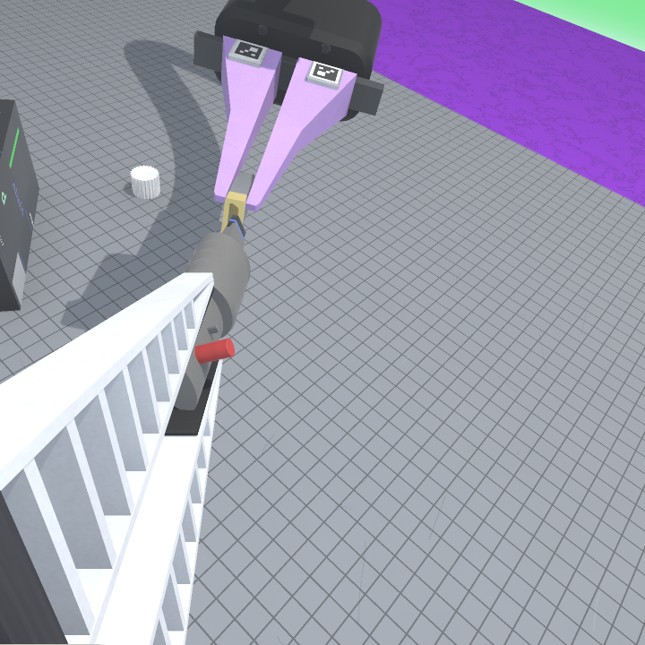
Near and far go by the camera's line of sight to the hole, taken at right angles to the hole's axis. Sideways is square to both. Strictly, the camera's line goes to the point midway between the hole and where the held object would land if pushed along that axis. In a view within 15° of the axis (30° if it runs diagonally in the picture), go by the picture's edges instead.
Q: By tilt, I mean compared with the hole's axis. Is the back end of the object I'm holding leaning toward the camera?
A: No.
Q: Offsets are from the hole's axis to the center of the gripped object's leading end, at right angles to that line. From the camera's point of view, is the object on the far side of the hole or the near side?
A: The near side
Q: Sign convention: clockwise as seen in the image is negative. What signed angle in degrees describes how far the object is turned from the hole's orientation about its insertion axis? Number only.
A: 30
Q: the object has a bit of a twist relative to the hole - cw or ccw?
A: ccw
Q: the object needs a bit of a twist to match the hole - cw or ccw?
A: cw
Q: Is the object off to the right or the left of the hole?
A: It's off to the right.
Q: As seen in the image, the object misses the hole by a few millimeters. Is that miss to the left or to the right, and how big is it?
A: To the right, 3.7 mm
